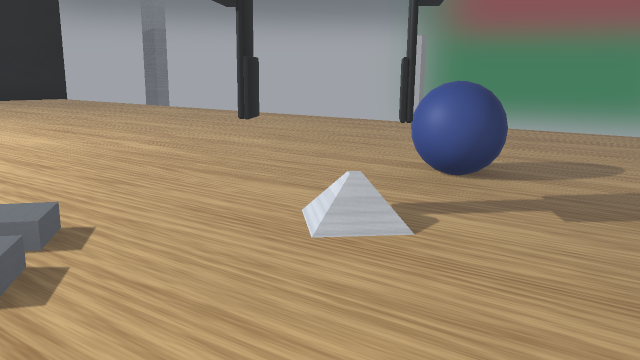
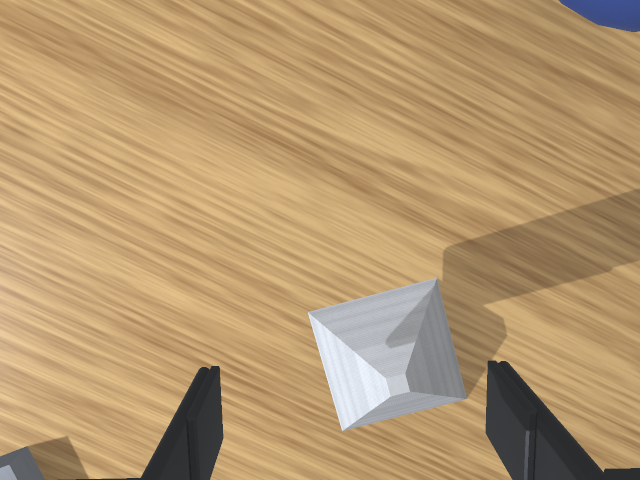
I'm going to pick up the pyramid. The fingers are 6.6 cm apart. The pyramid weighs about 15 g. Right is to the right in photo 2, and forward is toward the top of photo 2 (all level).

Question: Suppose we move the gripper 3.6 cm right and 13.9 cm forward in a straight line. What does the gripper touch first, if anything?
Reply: The ball
